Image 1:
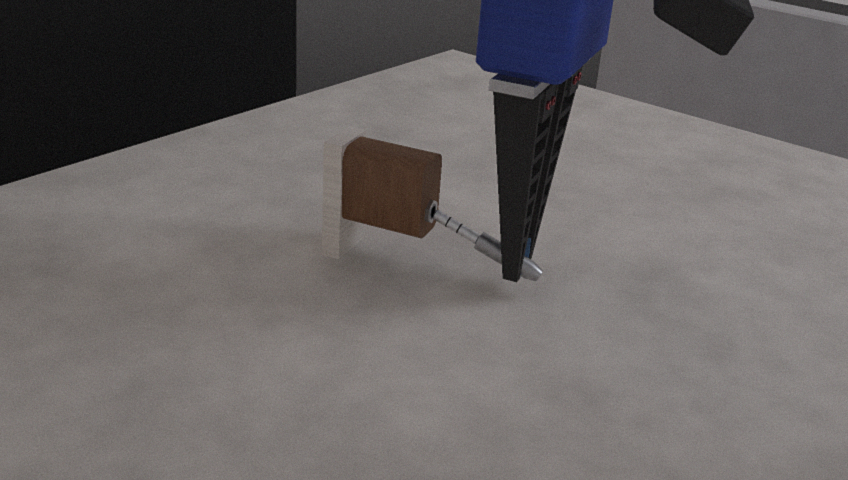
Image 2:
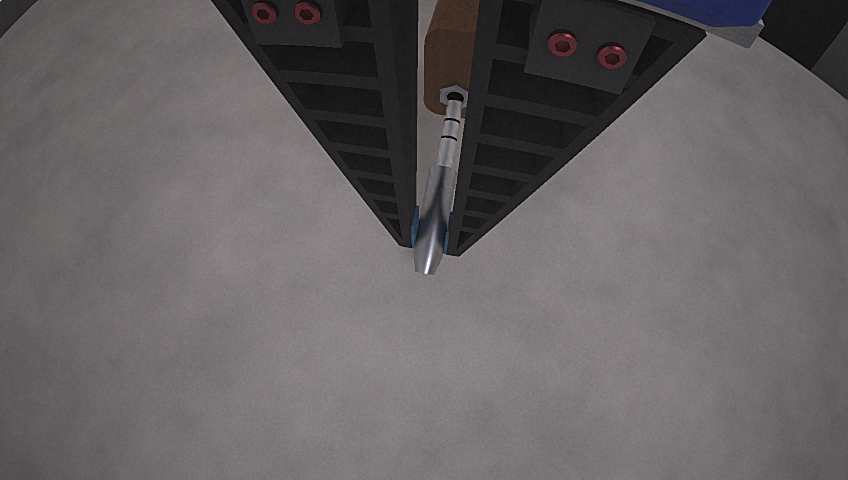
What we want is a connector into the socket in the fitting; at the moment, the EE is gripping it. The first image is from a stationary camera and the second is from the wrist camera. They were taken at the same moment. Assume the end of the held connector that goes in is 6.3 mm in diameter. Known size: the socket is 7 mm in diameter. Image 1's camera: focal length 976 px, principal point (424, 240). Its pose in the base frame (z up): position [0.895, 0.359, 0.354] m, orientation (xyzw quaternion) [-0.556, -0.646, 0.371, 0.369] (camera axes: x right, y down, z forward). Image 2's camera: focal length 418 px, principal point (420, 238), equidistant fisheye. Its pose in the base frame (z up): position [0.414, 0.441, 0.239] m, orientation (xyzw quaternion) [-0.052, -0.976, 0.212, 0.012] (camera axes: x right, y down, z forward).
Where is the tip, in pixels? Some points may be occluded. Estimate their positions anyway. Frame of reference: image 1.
(434, 213)
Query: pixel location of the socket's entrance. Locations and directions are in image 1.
(432, 211)
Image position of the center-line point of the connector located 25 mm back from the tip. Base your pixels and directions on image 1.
(471, 235)
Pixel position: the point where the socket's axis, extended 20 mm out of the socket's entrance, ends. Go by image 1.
(465, 219)
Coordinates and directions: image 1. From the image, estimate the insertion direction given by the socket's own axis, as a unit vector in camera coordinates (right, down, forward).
[-0.91, -0.23, 0.33]
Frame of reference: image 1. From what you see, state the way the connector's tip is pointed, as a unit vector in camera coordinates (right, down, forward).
[-0.84, -0.51, 0.16]
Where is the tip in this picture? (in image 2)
(455, 101)
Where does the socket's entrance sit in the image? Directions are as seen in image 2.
(455, 97)
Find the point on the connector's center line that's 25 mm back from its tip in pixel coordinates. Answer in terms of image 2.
(445, 158)
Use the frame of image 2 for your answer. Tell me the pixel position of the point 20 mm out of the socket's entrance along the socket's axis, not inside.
(447, 134)
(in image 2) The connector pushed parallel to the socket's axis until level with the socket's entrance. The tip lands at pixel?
(456, 99)
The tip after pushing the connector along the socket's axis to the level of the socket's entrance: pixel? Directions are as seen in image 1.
(433, 213)
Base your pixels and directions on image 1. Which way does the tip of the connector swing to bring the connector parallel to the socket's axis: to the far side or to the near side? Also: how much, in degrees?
9 degrees to the far side
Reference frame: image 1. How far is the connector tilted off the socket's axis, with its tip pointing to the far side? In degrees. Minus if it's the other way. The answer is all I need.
-9
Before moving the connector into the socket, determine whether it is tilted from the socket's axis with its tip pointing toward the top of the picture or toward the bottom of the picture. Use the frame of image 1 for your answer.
Up
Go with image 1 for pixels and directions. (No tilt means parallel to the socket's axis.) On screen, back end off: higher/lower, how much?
Lower, 17°
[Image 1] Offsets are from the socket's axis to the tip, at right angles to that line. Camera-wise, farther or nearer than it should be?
Farther
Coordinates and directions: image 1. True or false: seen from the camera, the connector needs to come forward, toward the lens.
True
